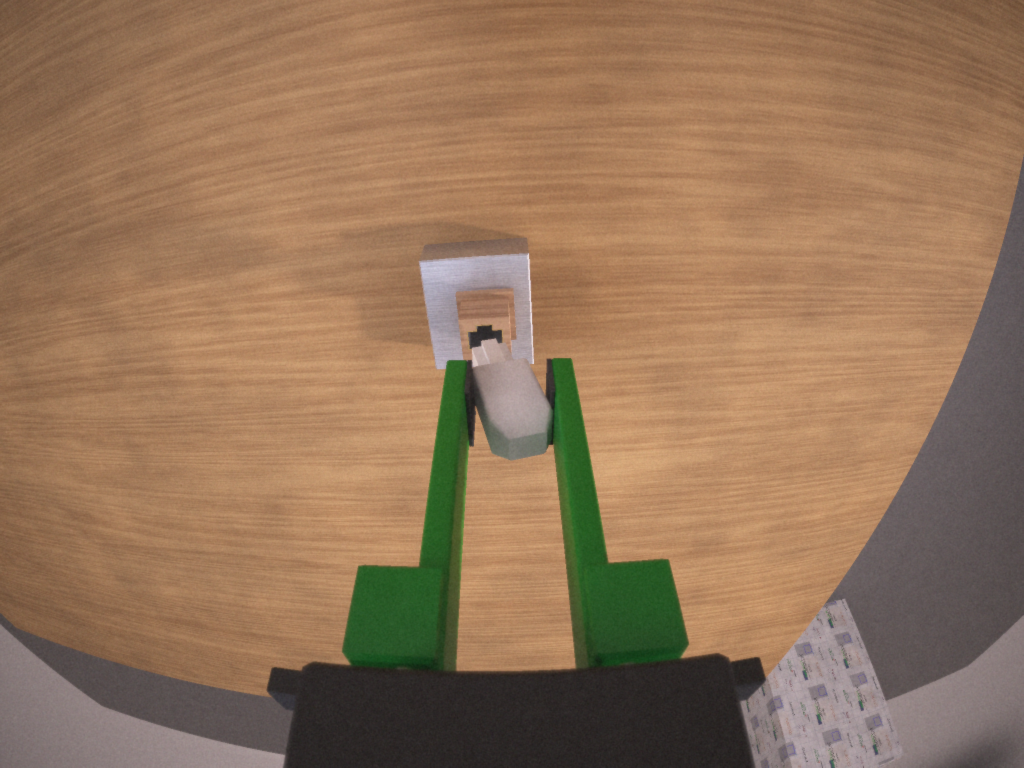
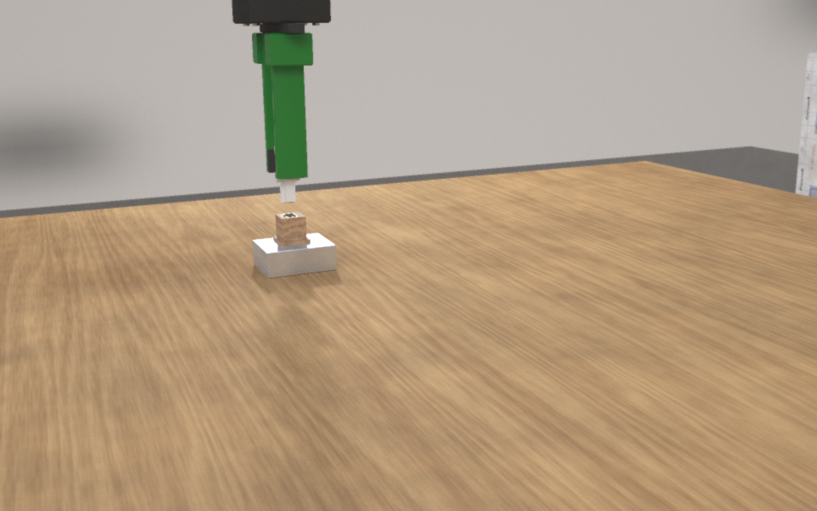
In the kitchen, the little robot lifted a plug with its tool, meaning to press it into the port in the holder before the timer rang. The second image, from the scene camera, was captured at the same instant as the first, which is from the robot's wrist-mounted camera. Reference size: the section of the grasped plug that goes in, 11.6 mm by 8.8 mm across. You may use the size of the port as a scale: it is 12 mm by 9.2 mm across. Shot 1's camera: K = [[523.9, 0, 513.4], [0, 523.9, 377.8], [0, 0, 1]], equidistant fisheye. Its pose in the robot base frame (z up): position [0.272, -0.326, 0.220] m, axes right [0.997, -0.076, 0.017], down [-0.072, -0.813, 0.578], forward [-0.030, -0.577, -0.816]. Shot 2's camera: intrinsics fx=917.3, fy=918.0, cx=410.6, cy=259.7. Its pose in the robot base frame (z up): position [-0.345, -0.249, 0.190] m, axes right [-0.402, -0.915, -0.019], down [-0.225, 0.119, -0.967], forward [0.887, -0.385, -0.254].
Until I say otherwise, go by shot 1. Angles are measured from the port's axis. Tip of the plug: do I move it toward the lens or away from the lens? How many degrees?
Away from the lens, 2°
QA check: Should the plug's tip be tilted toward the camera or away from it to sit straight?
The tip should be tilted 2° away from the camera.
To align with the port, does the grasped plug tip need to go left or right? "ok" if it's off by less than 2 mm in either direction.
ok
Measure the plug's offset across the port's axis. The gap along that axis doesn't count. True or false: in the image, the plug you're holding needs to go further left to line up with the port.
True
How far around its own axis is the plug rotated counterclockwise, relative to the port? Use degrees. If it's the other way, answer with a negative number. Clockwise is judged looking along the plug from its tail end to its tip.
-3
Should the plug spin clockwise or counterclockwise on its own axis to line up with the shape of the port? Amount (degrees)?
3 deg counterclockwise
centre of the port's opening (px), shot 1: [485, 339]
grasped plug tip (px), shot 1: [488, 352]
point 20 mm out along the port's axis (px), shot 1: [483, 371]
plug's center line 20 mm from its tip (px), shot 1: [503, 388]
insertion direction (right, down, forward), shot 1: [-0.02, -0.58, 0.82]
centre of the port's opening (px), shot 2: [290, 215]
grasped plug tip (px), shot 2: [289, 202]
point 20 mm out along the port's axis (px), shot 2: [288, 186]
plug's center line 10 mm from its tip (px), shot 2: [288, 188]
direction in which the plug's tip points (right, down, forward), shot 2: [0.05, 1.00, 0.00]
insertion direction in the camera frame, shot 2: [0.02, 0.97, 0.25]
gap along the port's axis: 9 mm
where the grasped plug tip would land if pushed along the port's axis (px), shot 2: [290, 214]
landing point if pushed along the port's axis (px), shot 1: [489, 339]
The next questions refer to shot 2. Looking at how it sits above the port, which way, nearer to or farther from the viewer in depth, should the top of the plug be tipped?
Toward the viewer
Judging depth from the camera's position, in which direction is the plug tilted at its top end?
Away from the camera's position
